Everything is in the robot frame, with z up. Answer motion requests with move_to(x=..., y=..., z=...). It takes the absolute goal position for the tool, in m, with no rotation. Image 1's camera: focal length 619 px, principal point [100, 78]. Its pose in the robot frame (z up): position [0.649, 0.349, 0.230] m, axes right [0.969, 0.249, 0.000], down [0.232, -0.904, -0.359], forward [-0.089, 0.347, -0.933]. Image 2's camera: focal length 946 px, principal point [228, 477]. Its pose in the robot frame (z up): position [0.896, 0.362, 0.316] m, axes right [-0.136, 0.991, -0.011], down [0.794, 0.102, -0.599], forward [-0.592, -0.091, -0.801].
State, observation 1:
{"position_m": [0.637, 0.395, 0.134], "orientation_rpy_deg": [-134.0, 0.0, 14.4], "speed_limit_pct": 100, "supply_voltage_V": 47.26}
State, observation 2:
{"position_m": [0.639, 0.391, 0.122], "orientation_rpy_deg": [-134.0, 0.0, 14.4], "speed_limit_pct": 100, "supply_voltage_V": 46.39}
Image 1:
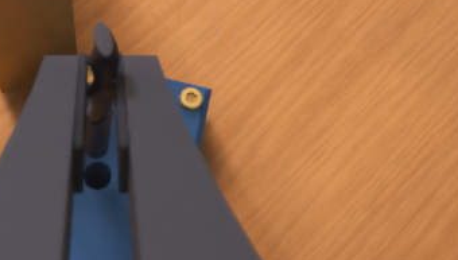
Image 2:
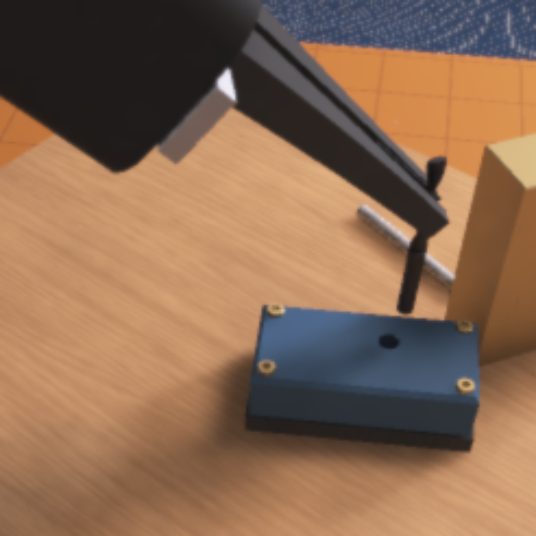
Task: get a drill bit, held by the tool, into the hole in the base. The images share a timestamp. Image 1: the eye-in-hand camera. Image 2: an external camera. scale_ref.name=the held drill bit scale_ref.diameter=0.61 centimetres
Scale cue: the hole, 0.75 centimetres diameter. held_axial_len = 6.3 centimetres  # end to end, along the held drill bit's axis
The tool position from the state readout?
[0.639, 0.391, 0.122]

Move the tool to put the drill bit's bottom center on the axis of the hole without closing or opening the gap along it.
move_to(x=0.640, y=0.387, z=0.122)

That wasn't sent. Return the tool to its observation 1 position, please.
move_to(x=0.637, y=0.395, z=0.134)
